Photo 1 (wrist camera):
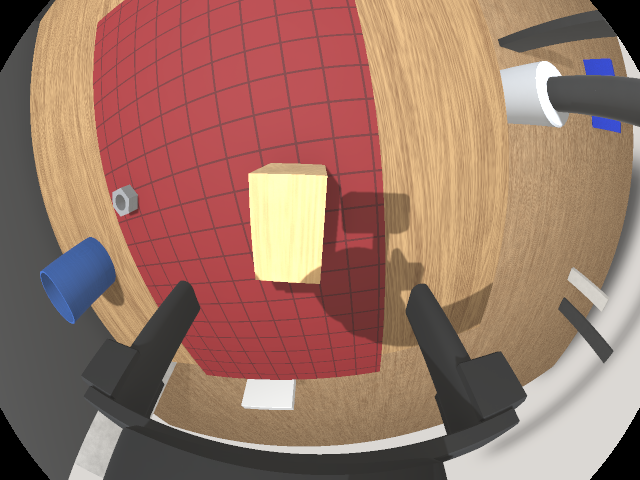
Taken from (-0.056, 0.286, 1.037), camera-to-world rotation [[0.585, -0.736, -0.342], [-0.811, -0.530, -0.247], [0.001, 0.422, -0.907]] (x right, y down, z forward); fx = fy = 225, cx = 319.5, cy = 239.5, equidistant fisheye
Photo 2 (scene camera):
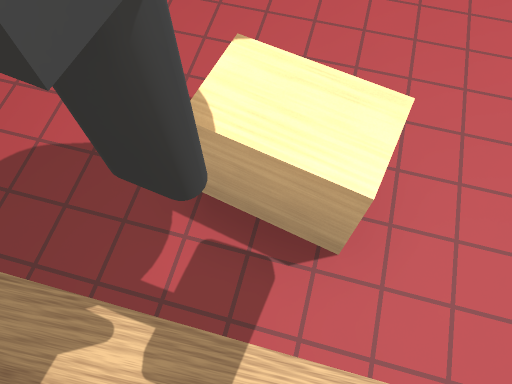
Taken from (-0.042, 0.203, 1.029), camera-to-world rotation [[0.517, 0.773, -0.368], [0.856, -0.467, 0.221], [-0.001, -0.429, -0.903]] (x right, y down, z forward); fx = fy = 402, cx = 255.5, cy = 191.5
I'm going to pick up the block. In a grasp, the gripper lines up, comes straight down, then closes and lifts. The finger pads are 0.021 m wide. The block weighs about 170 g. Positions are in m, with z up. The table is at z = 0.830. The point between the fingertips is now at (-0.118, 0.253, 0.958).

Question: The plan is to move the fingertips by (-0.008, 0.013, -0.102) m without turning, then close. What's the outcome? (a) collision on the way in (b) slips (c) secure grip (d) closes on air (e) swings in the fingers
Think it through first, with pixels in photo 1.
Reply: Open fingertips: (232, 224) and (351, 223)
Their height above the table: 0.027 m
Way in: clear.
The fingers overlap it by 0.042 m from their tips.
Width at the pads: 0.050 m
Once gripped, the pads press on it head-on.
Weight: about 170 g
Center of mass: (292, 217), 0.009 m horizontally from the middle of where it's gripped
The pads can hold that.
Answer: c

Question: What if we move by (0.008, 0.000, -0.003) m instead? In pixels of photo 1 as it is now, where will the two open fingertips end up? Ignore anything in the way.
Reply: (204, 283) and (417, 284)

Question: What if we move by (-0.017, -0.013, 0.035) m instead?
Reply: (186, 377) and (419, 384)

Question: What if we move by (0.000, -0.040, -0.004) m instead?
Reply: (263, 329) and (445, 322)

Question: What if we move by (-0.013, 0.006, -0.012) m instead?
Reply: (191, 292) and (376, 297)
